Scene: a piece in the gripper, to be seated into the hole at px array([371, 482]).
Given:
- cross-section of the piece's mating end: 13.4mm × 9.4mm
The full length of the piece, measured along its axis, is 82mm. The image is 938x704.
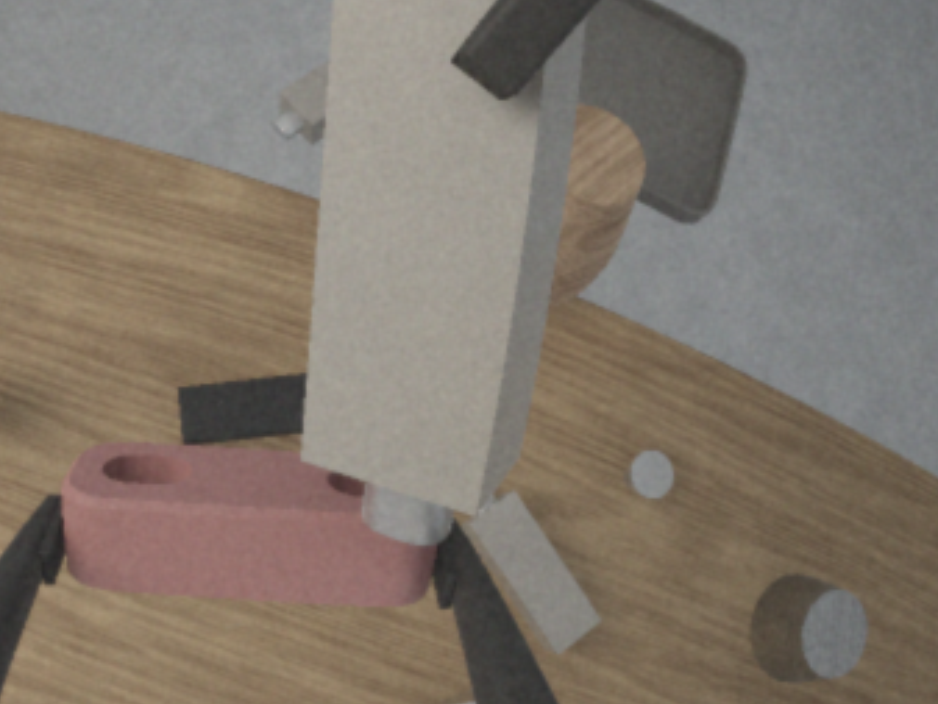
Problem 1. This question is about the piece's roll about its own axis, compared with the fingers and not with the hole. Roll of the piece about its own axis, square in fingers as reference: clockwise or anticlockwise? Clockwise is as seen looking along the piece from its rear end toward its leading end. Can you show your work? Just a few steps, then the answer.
Across its leading end, its midline runs from (366, 512) to (444, 538)
Square in the fingers, that would run from (362, 523) to (446, 527)
So it's rolled about 31° clockwise
Final answer: Clockwise

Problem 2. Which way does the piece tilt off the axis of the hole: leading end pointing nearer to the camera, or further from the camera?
Further

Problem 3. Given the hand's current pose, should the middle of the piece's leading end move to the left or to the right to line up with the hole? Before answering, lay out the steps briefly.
Leading end at (405, 525), hole at (371, 482)
Gap along the axis ≈ 0.6 mm
Pushed straight in, it lands at (404, 528)
Its miss has a component of 39.4 px to the right
Scale that way ≈ 6.46 px/mm
Offset = 39.4 / 6.46 = 6.1 mm
Final answer: Left

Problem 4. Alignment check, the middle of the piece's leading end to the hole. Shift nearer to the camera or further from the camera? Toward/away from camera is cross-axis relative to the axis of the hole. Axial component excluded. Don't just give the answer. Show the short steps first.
Leading end at (405, 525), hole at (371, 482)
Gap along the axis ≈ 0.6 mm
Pushed straight in, it lands at (404, 528)
Its miss has a component of 40.5 px nearer to the camera
Scale that way ≈ 2.97 px/mm
Offset = 40.5 / 2.97 = 13.6 mm
Final answer: Further

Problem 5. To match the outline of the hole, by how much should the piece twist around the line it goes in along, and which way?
Anticlockwise, 31°.

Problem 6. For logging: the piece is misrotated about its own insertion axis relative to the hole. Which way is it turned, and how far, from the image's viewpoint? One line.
clockwise 31 degrees

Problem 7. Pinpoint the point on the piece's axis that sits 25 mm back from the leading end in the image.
(428, 363)
